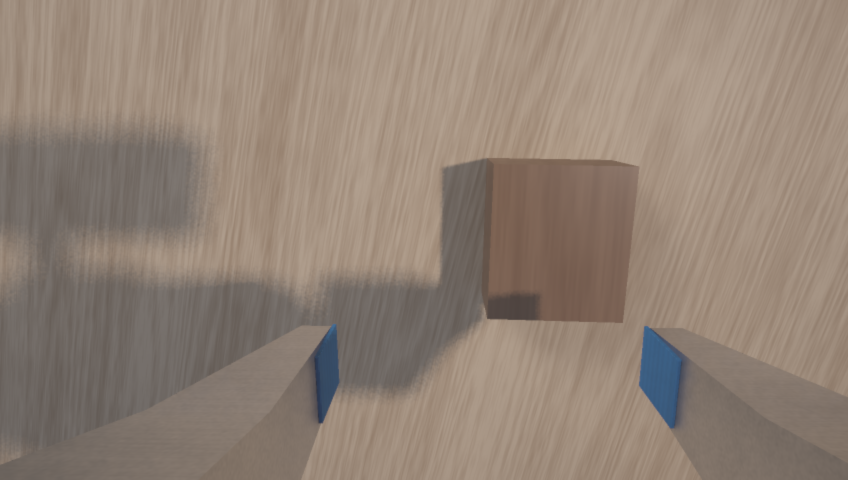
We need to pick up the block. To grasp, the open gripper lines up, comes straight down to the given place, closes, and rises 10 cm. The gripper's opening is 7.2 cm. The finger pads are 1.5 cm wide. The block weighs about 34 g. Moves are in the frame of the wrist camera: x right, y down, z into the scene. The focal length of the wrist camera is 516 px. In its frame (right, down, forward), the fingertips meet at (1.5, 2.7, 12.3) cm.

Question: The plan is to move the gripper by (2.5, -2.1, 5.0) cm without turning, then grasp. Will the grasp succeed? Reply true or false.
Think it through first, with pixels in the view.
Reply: Open fingertips: (437, 258) and (653, 258)
Their height above the table: 1.4 cm
Way in: clear.
The fingers overlap it by 1.3 cm from their tips.
Width at the pads: 4.2 cm
Once gripped, the pads press on it head-on.
Weight: about 34 g
Center of mass: (551, 236), 0.8 cm horizontally from the middle of where it's gripped
The pads can hold that.
Answer: true
